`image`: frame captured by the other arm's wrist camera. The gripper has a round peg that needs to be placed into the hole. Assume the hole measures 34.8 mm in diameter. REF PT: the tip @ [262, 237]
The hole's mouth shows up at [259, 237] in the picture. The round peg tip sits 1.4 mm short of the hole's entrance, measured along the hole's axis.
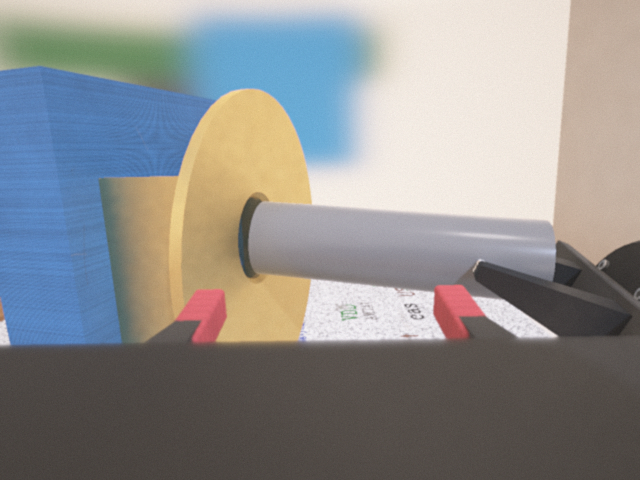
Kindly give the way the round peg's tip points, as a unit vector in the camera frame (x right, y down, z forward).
[-0.97, -0.08, 0.22]
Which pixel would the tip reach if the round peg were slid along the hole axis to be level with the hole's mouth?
[259, 237]
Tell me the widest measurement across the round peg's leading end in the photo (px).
73 px
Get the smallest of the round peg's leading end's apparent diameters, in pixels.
26 px
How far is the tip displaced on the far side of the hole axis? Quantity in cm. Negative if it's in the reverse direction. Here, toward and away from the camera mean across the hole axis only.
0.1
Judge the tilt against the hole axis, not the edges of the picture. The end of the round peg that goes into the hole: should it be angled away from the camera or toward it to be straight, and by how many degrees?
Away from the camera, 3.3°
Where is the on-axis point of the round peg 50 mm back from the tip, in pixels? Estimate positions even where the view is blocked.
[381, 247]
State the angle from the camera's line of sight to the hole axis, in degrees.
65.6°
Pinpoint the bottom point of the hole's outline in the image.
[258, 278]
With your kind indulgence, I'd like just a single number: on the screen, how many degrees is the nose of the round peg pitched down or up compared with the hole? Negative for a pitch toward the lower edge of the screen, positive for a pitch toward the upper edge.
+3.4°
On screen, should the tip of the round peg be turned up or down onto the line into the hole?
down
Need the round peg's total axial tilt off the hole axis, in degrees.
4.7°
